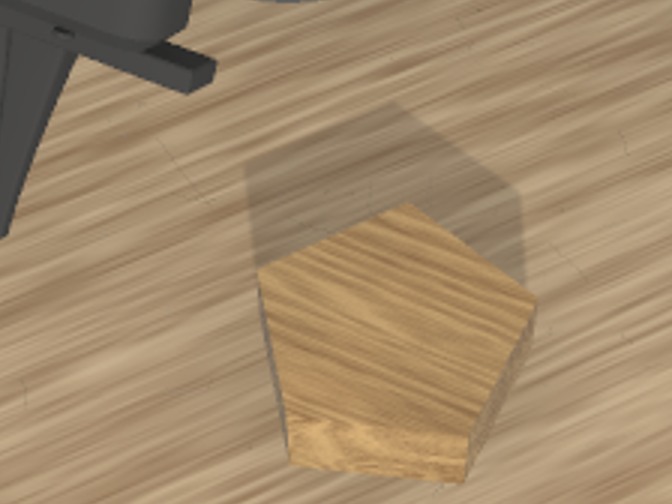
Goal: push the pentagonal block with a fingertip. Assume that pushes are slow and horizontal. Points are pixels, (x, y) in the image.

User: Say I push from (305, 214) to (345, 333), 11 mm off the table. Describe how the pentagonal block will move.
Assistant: It slides, and turns counterclockwise by about 10° (seen from above).
